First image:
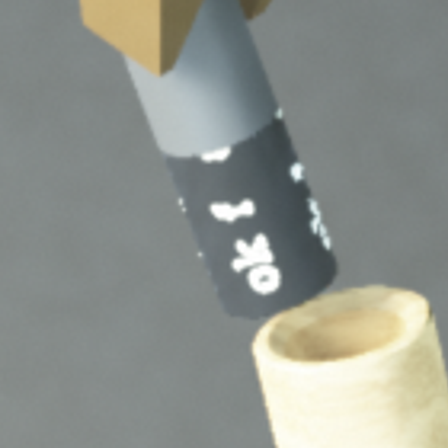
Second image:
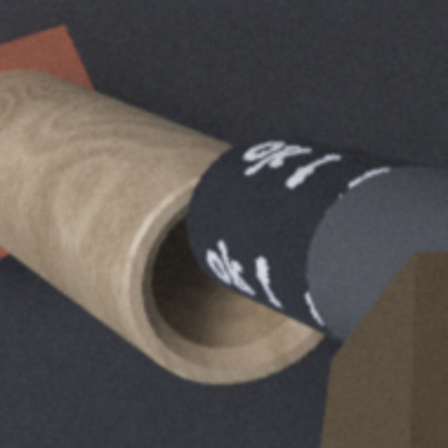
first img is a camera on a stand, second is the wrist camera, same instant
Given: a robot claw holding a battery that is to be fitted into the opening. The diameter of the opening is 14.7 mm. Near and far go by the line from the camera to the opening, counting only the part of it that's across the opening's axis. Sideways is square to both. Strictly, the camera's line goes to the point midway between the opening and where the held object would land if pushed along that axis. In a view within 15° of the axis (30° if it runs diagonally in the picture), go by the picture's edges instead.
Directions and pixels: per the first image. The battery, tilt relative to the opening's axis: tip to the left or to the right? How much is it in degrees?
6.6° right

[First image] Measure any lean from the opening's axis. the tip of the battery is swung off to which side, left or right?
right

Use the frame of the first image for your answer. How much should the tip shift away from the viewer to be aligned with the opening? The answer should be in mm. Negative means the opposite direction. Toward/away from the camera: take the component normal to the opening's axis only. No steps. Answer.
-4

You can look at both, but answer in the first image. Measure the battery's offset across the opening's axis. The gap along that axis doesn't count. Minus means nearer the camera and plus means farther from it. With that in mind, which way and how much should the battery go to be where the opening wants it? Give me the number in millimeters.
-4 mm
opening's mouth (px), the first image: [342, 326]
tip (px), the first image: [280, 288]
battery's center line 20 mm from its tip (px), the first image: [224, 140]
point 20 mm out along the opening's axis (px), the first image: [306, 173]
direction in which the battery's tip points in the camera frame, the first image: [0.24, 0.86, 0.46]
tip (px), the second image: [270, 216]
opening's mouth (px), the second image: [240, 277]
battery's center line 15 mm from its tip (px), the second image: [359, 246]
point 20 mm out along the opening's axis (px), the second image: [370, 349]
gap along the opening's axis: 5 mm
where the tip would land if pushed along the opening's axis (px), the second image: [241, 202]
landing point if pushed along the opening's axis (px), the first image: [289, 325]

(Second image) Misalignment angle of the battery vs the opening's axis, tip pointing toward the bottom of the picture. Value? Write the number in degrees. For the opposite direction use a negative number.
2.6
